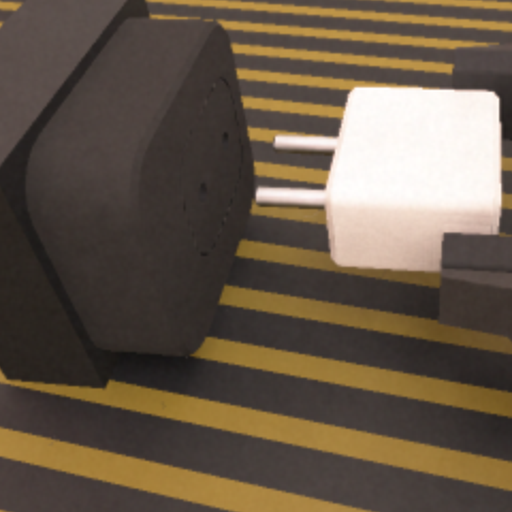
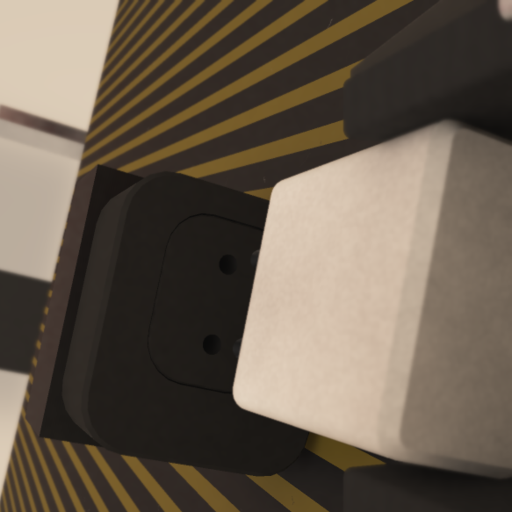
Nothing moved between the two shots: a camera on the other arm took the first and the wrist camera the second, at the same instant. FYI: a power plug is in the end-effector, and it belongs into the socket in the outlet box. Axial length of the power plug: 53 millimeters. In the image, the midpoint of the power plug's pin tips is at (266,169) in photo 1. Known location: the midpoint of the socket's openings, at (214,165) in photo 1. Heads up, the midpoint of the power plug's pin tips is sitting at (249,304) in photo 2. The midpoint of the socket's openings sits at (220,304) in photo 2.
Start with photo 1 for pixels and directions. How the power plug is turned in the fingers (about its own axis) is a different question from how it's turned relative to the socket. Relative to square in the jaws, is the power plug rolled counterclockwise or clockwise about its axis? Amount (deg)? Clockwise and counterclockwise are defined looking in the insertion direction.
Clockwise, 12.7 degrees

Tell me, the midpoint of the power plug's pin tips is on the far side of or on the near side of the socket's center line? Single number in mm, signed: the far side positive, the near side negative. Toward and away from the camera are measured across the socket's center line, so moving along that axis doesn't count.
+0.2

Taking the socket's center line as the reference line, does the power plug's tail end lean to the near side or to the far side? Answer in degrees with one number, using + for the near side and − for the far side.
-0.1
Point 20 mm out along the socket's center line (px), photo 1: (298,170)
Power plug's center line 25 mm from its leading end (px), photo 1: (372,174)
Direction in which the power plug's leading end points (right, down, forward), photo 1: [-0.99, -0.05, 0.12]
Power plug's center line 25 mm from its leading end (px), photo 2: (330,303)
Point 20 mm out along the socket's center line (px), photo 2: (269,304)
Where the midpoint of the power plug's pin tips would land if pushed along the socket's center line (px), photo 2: (221,304)
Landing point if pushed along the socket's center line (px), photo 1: (214,166)

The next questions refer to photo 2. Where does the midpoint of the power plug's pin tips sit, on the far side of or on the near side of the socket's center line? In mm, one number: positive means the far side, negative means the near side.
+0.2
